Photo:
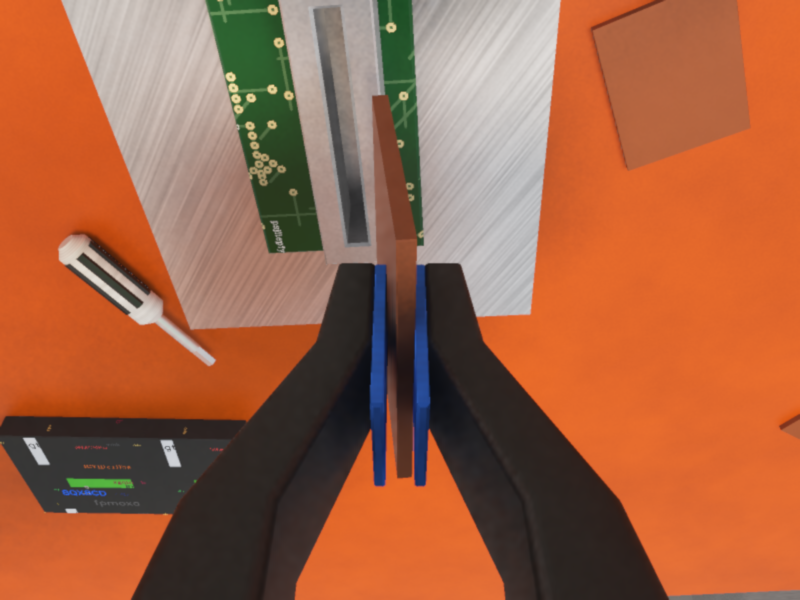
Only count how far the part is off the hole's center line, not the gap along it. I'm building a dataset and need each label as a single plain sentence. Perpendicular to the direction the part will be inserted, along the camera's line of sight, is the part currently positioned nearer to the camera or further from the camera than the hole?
It is positioned further from the camera.
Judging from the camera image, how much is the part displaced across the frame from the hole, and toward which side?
8.5 mm toward the right
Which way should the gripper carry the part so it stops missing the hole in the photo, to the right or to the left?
It should carry it to the left.
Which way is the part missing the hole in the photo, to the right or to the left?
It's missing it to the right.
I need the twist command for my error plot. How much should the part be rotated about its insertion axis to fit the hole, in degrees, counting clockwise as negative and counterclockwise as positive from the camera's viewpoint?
3.6°
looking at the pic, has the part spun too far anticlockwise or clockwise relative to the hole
clockwise
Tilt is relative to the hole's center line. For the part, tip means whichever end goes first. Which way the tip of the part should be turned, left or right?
It should be turned to the right.
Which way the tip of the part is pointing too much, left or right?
It points too much to the left.
